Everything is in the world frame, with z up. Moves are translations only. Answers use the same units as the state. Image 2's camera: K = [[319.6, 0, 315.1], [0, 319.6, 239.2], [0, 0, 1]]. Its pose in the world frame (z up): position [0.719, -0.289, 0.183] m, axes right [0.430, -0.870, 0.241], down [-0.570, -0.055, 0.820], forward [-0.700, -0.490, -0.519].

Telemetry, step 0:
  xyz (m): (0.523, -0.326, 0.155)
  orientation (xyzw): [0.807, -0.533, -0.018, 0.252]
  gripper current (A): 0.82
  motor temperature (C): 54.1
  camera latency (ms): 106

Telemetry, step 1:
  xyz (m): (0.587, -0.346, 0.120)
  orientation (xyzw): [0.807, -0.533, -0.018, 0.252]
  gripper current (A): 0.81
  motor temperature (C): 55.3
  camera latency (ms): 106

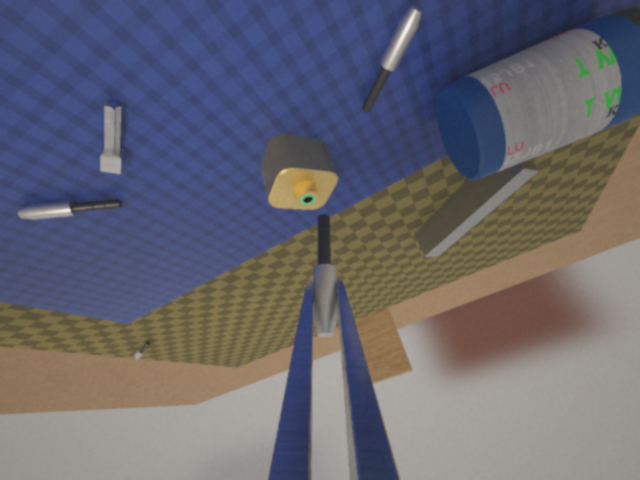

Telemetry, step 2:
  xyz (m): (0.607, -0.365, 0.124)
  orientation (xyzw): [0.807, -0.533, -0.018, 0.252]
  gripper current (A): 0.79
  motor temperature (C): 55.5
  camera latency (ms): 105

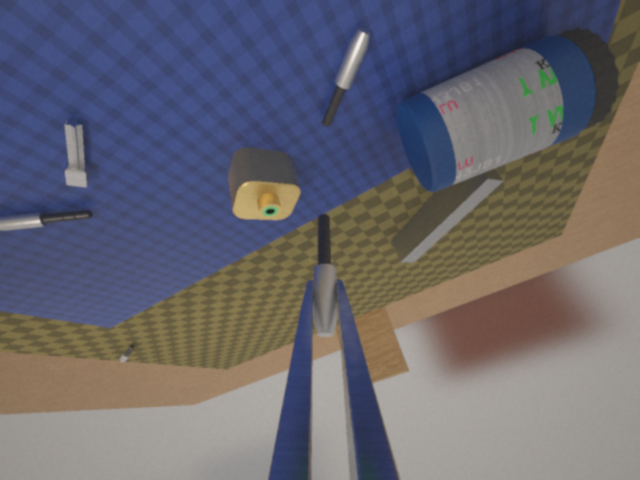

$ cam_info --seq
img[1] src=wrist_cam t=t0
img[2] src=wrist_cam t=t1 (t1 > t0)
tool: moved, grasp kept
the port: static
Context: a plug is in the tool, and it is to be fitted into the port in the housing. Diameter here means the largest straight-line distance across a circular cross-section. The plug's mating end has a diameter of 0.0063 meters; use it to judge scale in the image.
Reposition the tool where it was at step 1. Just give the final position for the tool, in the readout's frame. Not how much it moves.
(0.587, -0.346, 0.120)
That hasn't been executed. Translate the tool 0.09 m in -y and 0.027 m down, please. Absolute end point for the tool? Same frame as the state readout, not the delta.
(0.607, -0.455, 0.097)
